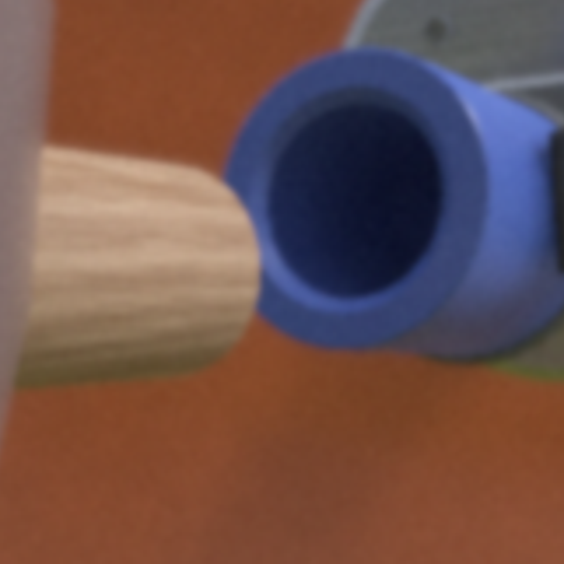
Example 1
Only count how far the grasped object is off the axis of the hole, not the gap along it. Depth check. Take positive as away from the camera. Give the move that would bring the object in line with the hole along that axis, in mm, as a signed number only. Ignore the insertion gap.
-3.7
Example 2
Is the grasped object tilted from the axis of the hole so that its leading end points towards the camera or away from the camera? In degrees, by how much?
1° away
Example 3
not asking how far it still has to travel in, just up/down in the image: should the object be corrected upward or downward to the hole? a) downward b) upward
b
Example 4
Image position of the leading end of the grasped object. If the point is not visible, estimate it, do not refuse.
[178, 272]
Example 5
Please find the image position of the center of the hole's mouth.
[345, 200]
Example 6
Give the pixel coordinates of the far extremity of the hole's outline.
[261, 187]
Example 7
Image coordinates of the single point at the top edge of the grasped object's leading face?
[191, 187]
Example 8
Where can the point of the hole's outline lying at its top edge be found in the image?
[364, 100]
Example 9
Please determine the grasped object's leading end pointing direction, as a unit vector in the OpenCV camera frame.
[0.59, -0.09, 0.81]
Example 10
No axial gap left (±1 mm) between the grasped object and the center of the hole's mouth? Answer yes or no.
no
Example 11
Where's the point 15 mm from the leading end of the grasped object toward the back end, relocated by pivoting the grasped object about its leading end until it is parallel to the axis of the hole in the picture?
[95, 263]
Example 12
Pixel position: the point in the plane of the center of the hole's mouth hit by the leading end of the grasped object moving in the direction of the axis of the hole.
[301, 287]
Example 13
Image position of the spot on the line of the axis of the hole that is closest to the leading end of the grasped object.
[226, 172]
